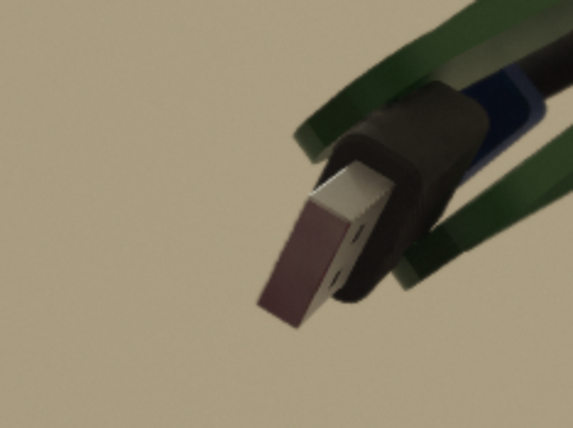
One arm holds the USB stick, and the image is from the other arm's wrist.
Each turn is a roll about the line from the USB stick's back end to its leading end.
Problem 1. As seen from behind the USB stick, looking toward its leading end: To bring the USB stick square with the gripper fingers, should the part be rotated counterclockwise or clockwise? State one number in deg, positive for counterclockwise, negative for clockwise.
24
